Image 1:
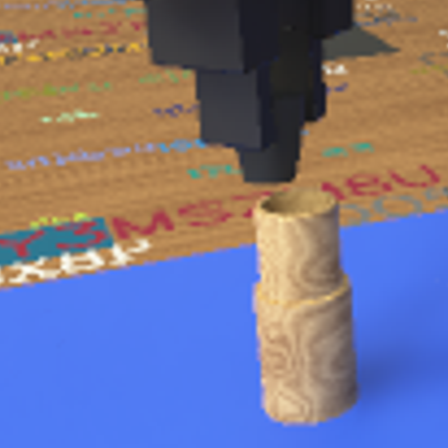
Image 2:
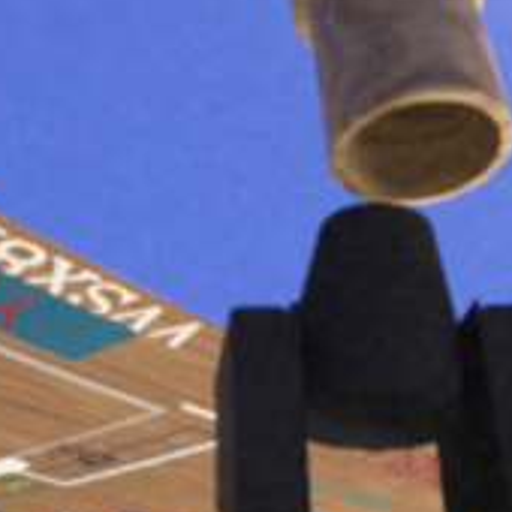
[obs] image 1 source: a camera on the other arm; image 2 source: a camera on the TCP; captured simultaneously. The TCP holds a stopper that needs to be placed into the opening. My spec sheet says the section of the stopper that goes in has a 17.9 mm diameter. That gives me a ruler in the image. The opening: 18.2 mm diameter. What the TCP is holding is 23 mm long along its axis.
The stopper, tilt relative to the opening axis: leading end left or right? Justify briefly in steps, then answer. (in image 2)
Leading end at [376, 233]
20 mm back along its center line: [373, 396]
If it were straight, that would be at [397, 395]
The difference has a component of 23.7 px left
At about 9.53 px/mm, that's 23.7 / 9.53 = 2.5 mm
Its back end leans asin(2.5 / 20) = 7° that way, so its leading end points right
Answer: Right

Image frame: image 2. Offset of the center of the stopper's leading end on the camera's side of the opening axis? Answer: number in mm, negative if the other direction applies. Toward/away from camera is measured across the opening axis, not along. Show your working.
Image 2: leading end at [376, 233], opening at [422, 154]
Image 1: leading end at [269, 179], opening at [296, 202]
Let g be the gap along the axis, d the offset away from image 2's camera, and s the offset to the right in image 2
s ≈ -6.8 mm
In image 2 it looks 7.9 mm out along the axis: 0.82 g + 0.58 d + 0.02 s = 7.9
In image 1 it looks -6.2 mm across the axis (right is positive): -0.98 d - 0.22 s = -6.2
Solving: g = 4.2 mm, d = 7.9 mm
Answer: -7.9

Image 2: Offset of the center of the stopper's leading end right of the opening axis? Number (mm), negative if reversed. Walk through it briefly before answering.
Leading end at [376, 233], opening at [422, 154]
Gap along the axis ≈ 4.3 mm
Pushed straight in, it lands at [371, 203]
Its miss has a component of 58.6 px left
Scale that way ≈ 8.68 px/mm
Offset = 58.6 / 8.68 = 6.8 mm
Answer: -6.8

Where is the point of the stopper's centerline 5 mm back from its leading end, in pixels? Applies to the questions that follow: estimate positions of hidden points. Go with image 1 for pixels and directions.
[269, 161]

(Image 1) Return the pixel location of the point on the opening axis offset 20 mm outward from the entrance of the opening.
[290, 130]

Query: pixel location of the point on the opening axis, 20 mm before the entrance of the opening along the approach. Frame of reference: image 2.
[453, 316]

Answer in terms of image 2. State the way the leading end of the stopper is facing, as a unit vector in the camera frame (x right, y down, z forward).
[0.14, -0.78, 0.61]

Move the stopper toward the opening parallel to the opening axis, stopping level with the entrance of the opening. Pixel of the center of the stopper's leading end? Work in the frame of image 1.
[271, 193]

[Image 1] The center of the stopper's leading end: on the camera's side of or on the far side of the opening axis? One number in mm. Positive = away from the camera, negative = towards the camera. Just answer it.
+8.4

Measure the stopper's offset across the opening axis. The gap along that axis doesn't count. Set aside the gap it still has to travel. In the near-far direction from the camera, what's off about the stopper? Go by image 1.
It's too far from the camera.
